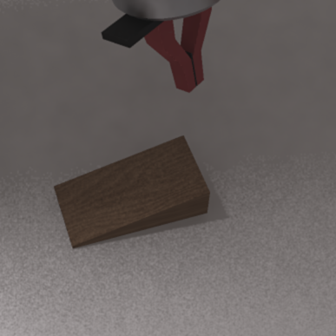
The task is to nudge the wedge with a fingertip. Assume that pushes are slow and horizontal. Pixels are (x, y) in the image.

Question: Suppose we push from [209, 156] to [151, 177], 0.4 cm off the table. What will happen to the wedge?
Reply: It slides, and turns counterclockwise by about 30° (seen from above).
